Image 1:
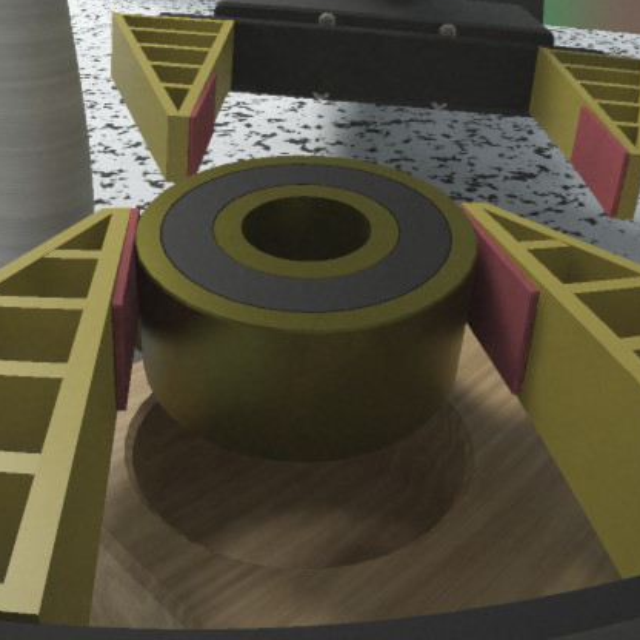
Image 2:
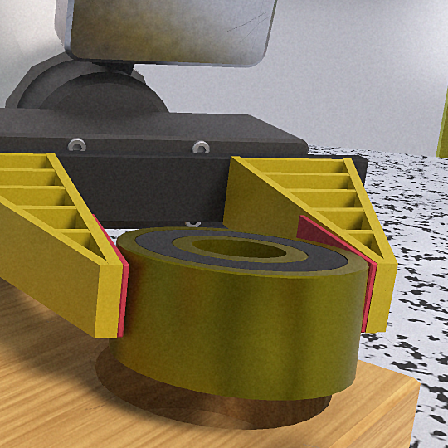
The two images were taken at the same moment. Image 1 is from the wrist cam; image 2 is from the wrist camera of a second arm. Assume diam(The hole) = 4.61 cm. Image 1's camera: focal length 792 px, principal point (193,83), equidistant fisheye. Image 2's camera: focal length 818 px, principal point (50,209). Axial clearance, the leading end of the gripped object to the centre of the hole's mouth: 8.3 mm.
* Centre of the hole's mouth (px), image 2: (208,370)
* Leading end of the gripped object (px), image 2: (228,354)
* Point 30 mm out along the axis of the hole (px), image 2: (224,228)
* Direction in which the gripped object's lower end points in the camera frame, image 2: [-0.06, 0.99, 0.14]
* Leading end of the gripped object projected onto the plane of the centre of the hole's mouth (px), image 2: (223,395)

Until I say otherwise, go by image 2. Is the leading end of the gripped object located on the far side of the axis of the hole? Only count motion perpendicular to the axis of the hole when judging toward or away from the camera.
No

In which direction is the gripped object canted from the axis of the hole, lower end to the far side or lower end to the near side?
Near side

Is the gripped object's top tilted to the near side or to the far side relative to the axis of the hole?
Far side
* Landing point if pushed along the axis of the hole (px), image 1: (298,394)
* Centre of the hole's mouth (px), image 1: (300,440)
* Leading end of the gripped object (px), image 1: (301,349)
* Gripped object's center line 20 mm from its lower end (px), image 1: (306,230)

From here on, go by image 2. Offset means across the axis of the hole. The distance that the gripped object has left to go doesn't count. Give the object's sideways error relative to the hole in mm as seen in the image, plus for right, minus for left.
+3.4 mm

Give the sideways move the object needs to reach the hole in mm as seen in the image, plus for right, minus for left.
-3.4 mm
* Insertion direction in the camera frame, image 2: [-0.06, 0.97, 0.24]

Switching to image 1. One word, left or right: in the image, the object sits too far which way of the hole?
left

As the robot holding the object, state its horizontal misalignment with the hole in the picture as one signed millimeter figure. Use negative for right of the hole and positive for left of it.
+0.8 mm

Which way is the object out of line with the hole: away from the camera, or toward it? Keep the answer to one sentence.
It is out of line away from the camera.

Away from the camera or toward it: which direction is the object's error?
Away from the camera.
